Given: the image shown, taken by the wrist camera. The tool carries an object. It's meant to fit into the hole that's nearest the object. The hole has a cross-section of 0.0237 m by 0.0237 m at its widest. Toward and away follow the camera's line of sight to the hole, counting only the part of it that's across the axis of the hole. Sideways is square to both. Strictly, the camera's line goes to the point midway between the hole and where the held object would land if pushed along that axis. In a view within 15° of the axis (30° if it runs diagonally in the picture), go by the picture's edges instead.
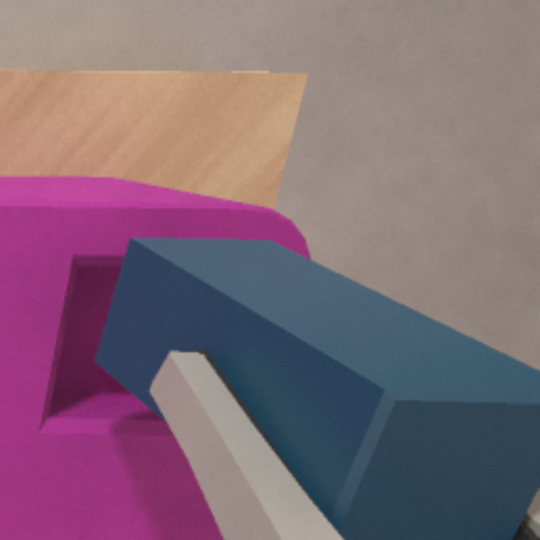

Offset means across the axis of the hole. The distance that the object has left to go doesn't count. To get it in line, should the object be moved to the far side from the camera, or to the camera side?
To the far side from the camera, 5 mm.
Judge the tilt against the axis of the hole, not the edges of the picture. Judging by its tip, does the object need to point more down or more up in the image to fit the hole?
down
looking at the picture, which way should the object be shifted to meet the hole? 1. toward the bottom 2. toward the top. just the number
1
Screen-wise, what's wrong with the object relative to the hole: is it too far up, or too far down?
It's too far up on the screen.
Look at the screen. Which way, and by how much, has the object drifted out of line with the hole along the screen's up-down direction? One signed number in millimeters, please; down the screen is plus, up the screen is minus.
-7 mm
